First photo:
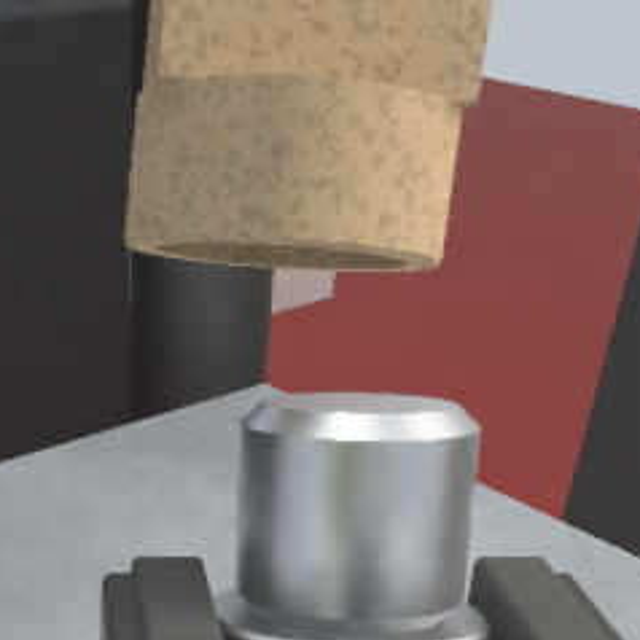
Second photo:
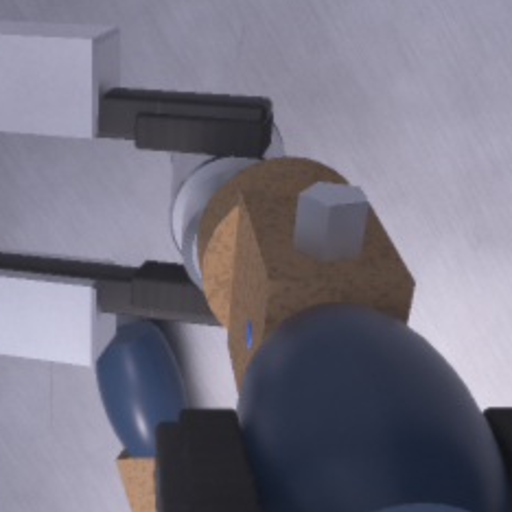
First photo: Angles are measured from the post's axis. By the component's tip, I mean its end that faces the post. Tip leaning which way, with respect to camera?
Toward the camera.

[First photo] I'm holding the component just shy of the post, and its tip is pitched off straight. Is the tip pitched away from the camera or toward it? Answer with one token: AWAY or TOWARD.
TOWARD

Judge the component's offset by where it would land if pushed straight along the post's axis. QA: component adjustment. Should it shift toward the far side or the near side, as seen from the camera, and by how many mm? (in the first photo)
Near side, 4.4 mm

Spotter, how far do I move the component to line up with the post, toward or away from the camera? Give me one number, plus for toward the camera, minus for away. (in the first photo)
+4.4 mm

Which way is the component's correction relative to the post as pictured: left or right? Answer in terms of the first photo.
Right

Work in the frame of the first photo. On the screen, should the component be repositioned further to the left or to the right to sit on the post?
It should be repositioned further to the right.

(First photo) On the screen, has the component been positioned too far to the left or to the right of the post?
It has been positioned too far to the left.

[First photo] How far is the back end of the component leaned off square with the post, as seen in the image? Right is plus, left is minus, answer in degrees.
3°

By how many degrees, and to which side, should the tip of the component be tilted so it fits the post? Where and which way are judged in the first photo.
3° to the right

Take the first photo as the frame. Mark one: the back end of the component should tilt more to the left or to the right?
left
